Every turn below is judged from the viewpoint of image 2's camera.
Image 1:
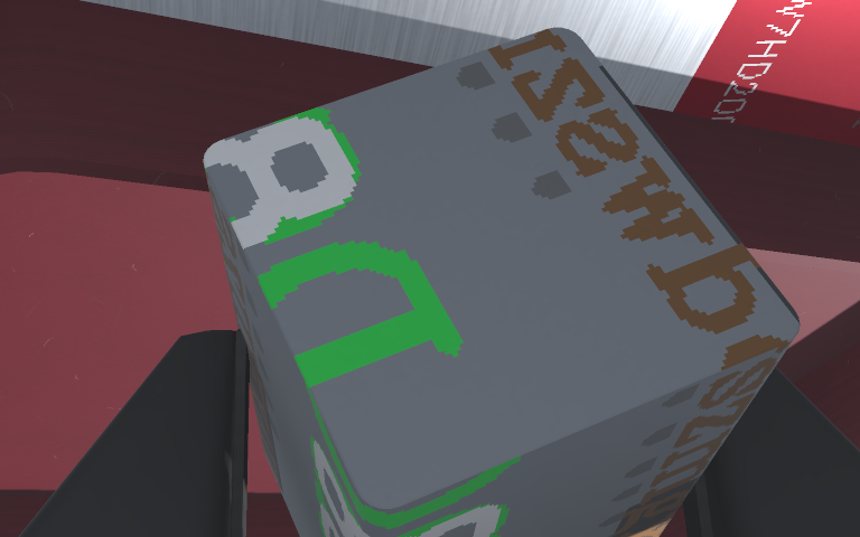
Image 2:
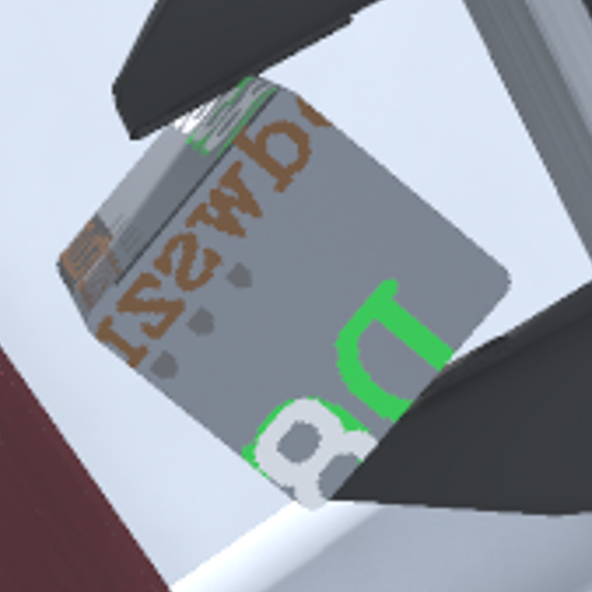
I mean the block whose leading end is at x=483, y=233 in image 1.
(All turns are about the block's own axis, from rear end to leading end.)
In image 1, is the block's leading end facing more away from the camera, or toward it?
toward

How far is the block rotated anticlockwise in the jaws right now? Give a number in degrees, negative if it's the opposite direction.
22.7

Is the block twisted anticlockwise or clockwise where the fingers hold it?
anticlockwise

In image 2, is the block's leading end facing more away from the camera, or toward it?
toward
